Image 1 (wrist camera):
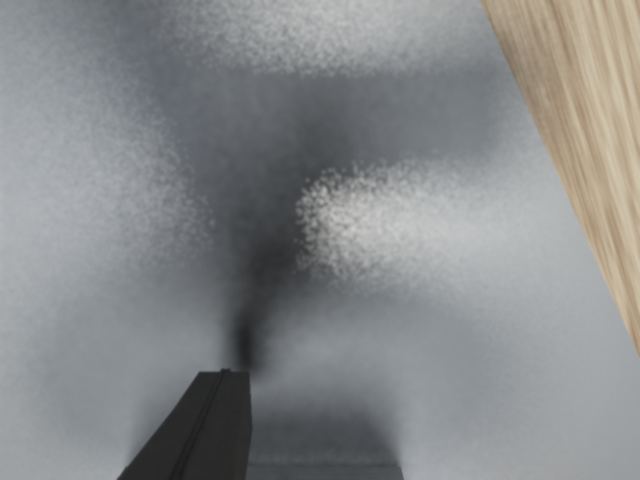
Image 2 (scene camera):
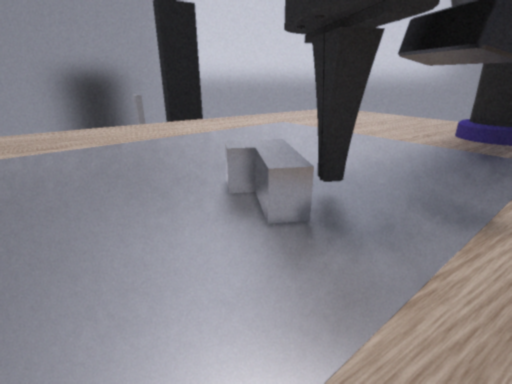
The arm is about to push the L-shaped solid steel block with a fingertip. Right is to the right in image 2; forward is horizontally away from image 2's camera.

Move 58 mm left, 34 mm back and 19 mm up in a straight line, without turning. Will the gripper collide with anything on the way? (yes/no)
yes
